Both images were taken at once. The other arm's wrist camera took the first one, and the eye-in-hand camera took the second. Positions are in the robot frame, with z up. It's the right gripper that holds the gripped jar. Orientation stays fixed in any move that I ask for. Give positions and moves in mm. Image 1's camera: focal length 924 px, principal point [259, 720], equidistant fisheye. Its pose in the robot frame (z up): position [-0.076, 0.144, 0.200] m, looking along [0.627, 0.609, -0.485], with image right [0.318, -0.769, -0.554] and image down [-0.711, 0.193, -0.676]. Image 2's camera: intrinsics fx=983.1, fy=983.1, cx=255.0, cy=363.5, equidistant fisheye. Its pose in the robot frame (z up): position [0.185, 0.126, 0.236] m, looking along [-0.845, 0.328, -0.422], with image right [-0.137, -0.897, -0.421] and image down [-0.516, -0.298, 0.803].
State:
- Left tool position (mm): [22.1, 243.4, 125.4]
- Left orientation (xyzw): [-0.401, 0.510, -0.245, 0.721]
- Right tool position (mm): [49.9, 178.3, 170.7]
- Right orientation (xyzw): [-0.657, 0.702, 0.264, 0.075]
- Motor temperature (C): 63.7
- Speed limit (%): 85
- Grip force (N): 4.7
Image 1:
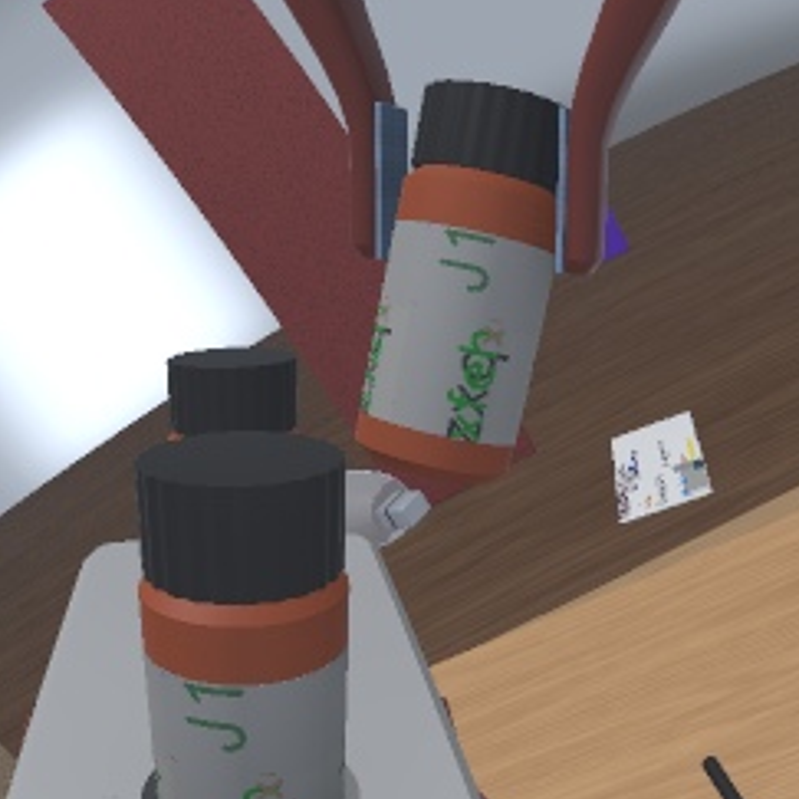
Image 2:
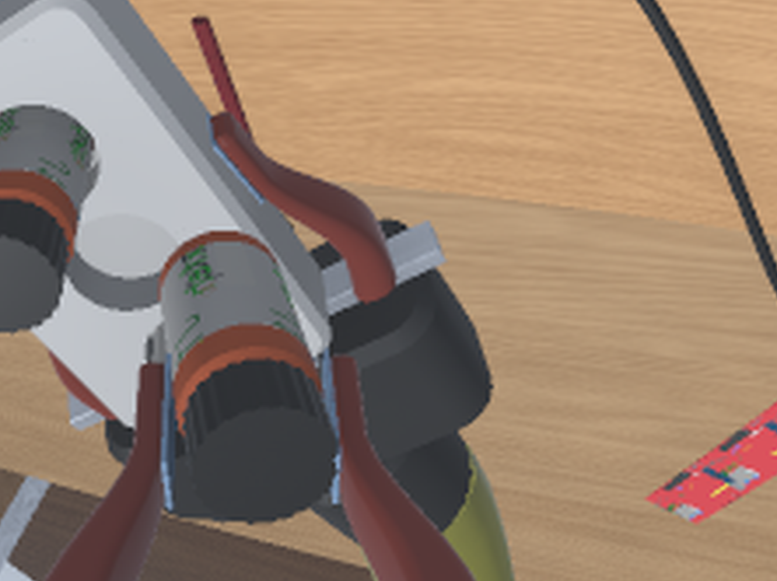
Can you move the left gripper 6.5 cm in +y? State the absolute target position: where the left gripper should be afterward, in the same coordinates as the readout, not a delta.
[22.1, 308.4, 125.4]
